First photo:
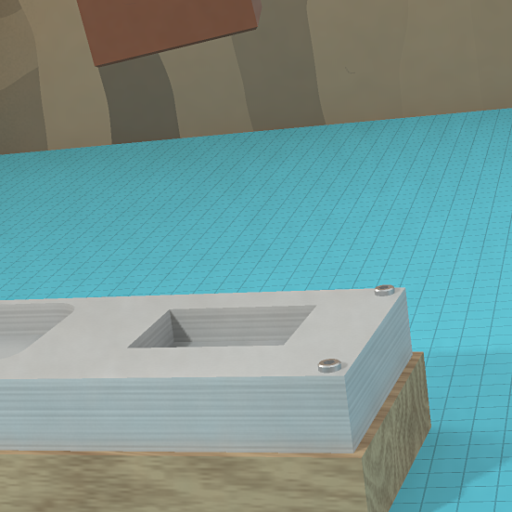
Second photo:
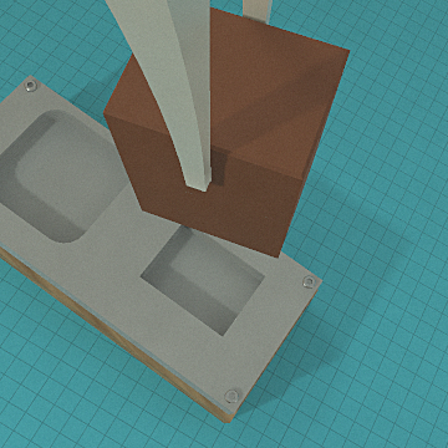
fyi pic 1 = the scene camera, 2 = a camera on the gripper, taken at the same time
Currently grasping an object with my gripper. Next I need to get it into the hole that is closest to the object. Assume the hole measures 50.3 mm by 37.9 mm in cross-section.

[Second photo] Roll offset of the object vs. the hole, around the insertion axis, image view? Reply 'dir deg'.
ccw 15
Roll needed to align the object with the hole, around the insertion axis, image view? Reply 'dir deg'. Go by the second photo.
cw 15
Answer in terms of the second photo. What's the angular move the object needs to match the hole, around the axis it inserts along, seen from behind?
15 degrees clockwise
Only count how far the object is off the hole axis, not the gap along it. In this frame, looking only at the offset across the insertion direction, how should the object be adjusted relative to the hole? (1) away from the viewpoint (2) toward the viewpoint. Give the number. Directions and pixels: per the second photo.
2
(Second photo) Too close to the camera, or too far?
Too far.
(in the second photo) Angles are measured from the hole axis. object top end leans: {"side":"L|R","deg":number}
{"side":"L","deg":6}
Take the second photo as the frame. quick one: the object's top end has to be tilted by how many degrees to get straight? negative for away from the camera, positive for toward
-2°
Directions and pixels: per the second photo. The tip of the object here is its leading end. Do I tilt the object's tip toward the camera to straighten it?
Yes.
